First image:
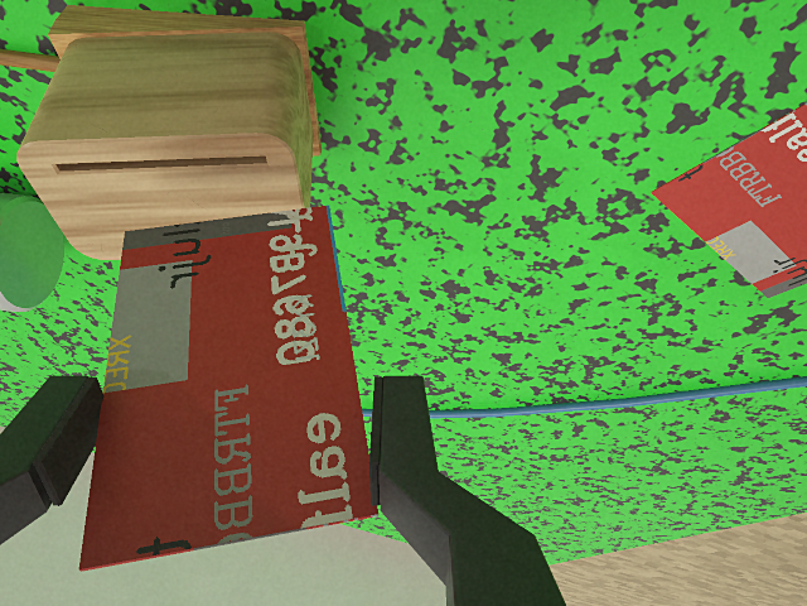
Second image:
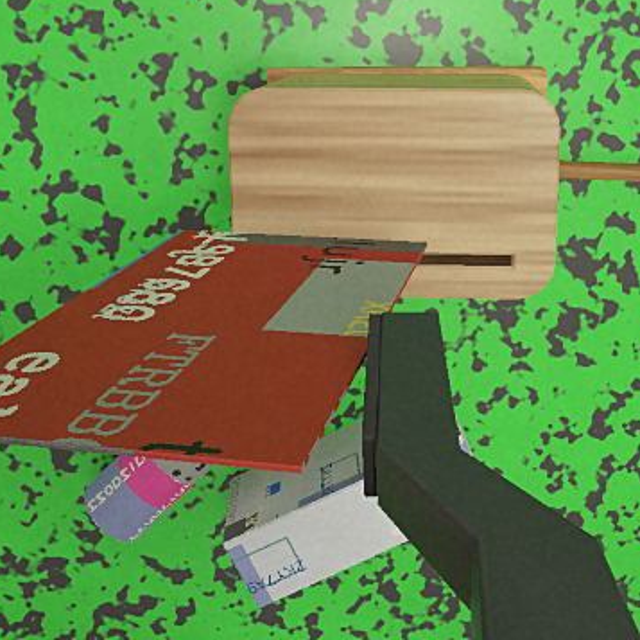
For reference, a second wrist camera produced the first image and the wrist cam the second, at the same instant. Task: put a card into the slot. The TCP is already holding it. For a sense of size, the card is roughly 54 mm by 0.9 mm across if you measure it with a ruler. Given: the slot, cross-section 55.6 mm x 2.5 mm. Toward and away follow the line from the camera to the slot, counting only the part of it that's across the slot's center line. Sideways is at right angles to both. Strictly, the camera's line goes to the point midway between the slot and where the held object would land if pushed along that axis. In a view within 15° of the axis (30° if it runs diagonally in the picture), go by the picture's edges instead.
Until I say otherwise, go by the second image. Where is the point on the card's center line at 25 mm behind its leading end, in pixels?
(259, 276)
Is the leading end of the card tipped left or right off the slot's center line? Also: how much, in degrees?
5° right
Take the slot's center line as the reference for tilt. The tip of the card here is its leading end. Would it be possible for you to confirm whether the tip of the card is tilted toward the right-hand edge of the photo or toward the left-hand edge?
It is tilted toward the right-hand edge.
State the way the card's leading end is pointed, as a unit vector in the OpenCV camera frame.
[0.18, -0.25, 0.95]
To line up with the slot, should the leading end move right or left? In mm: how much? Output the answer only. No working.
19.2 mm right
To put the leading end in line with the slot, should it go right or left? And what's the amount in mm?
19.2 mm right
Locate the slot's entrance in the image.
(388, 259)
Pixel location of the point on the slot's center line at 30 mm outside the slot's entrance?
(375, 302)
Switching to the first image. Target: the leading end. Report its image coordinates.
(229, 218)
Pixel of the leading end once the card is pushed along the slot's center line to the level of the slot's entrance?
(234, 185)
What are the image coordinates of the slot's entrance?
(162, 165)
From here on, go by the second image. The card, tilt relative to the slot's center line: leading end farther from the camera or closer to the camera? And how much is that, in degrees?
5° closer
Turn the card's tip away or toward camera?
away
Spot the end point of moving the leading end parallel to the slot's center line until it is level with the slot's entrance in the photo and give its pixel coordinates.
(311, 223)
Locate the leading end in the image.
(300, 237)
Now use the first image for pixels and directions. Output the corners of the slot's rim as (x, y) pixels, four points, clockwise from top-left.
(54, 165), (265, 157), (267, 165), (59, 173)
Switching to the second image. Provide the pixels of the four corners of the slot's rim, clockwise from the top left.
(266, 252), (512, 256), (512, 267), (266, 263)
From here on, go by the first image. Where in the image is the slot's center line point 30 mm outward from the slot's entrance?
(140, 250)
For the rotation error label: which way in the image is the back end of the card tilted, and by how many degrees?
Right, 6°
